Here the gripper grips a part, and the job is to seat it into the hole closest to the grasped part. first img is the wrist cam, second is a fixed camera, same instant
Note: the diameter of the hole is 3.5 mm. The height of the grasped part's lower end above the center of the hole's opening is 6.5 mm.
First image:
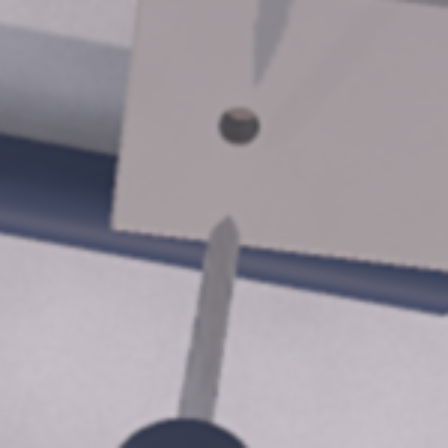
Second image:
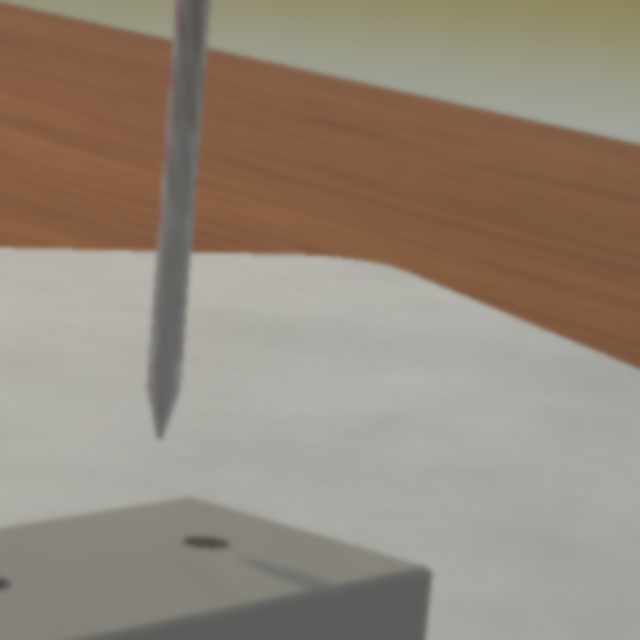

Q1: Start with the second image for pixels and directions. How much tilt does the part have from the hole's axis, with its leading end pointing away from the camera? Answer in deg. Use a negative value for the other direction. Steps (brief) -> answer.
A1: If it were straight, the part would be seen about 78° from end-on
It's seen about 79° from end-on
Its back end leans 79 - 78 = 1° farther from the camera, so its leading end points closer to the camera
Answer: -1

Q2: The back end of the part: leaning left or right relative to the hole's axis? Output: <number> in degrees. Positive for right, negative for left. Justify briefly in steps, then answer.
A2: Leading end at (159, 439)
20 mm back along its center line: (180, 168)
If it were straight, that would be at (187, 170)
The difference has a component of 7.2 px left
At about 13.69 px/mm, that's 7.2 / 13.69 = 0.5 mm
Its back end leans asin(0.5 / 20) = 1° that way, so its leading end points right
Answer: -1

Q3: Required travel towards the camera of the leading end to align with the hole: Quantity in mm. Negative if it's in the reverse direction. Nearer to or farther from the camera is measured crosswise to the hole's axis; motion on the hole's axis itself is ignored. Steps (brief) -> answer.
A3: The second image: leading end at (159, 439), hole at (206, 542)
The first image: leading end at (228, 216), hole at (239, 126)
Let g be the gap along the axis, d the offset away from the second image's camera, and s the offset to the right in the second image
s ≈ -4.2 mm
In the second image it looks 7.2 mm out along the axis: 0.97 g + 0.24 d = 7.2
In the first image it looks 0.4 mm across the axis (right is positive): -0.71 d - 0.71 s = 0.4
Solving: g = 6.5 mm, d = 3.6 mm
Answer: 3.6

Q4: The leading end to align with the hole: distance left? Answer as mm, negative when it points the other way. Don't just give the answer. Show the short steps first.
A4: Leading end at (159, 439), hole at (206, 542)
Gap along the axis ≈ 6.5 mm
Pushed straight in, it lands at (150, 526)
Its miss has a component of 57.1 px left
Scale that way ≈ 13.74 px/mm
Offset = 57.1 / 13.74 = 4.2 mm
Answer: -4.2

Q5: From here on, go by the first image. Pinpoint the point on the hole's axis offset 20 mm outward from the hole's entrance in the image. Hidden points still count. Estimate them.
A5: (222, 224)

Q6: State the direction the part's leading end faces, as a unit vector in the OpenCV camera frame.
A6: [-0.04, -0.33, 0.94]

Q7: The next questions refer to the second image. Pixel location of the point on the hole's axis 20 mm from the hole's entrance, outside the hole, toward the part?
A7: (234, 270)

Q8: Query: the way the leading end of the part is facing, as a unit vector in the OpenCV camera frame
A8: [-0.08, 1.00, 0.00]

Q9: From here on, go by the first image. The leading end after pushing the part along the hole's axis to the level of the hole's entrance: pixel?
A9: (233, 185)
